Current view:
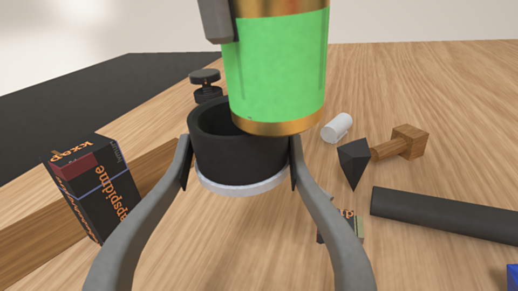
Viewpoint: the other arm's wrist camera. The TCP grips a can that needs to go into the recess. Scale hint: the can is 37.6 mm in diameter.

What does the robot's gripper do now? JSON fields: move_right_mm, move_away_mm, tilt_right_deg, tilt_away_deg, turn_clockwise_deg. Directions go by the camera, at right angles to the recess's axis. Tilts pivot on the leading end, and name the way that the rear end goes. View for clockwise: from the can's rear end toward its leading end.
{"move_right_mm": -17.4, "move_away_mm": 14.6, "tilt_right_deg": 1, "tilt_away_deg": 1, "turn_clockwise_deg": 0}

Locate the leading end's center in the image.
(277, 116)

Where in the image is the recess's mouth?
(237, 112)

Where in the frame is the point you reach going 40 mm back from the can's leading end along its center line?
(271, 10)

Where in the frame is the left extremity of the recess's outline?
(196, 115)

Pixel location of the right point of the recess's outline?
(278, 109)

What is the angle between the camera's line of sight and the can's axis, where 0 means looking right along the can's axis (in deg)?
62 degrees

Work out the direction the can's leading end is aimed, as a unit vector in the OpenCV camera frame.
[0.08, 0.83, 0.56]

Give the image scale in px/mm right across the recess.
2.1

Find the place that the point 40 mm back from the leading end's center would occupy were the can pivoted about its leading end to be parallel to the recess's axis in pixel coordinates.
(273, 9)

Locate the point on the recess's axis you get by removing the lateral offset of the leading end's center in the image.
(236, 105)

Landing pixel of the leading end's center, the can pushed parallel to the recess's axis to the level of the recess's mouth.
(277, 124)
